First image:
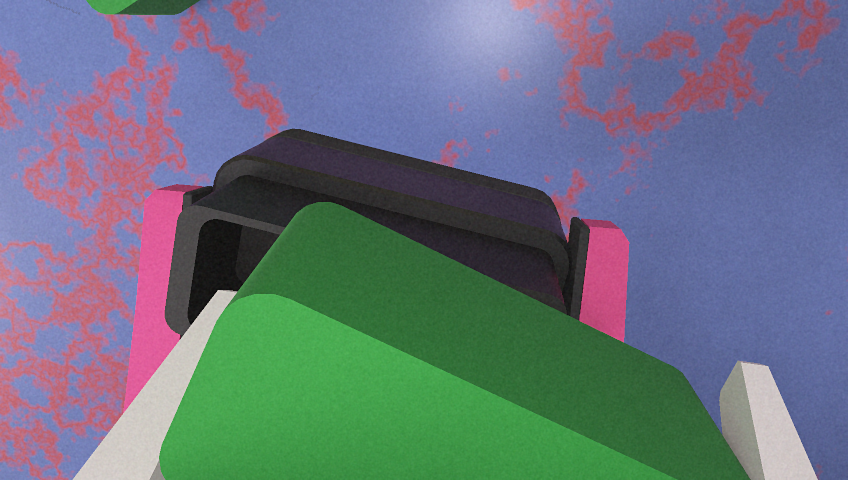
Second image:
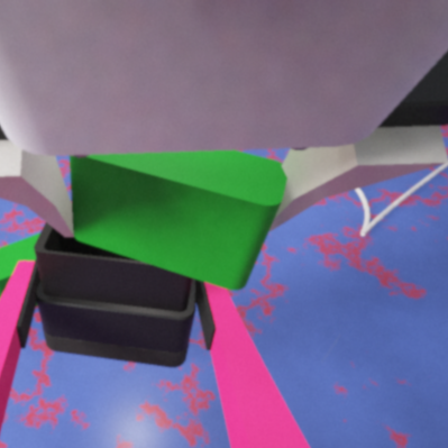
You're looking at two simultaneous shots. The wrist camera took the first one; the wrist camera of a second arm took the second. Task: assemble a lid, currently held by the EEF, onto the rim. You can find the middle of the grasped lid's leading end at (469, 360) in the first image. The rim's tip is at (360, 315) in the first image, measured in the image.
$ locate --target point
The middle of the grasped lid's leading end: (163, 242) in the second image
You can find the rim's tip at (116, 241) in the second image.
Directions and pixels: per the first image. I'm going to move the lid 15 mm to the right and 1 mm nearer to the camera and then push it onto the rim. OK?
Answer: Not yet. That move goes the wrong way. Swing the lid's tail end 3 deg to the left, pivoting on its leading end. Twist it 13 deg anticlockwise, as seen from its tail end. Shift the lid 15 mm to the left and 1 mm nearer to the camera. Then guide it straight on.

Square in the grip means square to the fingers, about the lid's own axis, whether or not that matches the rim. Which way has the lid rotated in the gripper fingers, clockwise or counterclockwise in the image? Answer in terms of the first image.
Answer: Clockwise

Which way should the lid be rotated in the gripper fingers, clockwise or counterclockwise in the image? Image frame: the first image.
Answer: Counterclockwise
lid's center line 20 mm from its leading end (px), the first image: (474, 454)
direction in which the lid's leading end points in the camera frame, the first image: [0.04, -0.31, 0.95]
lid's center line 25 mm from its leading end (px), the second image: (175, 170)
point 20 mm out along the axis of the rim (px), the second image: (116, 186)
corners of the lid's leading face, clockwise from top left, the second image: (98, 200), (256, 247), (243, 295), (67, 238)
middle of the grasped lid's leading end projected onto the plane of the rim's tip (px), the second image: (162, 248)
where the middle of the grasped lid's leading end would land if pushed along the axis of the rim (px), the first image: (470, 352)

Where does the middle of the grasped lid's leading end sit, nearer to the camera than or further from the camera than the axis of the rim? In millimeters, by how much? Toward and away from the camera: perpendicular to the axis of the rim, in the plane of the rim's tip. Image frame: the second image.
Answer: nearer, 3 mm
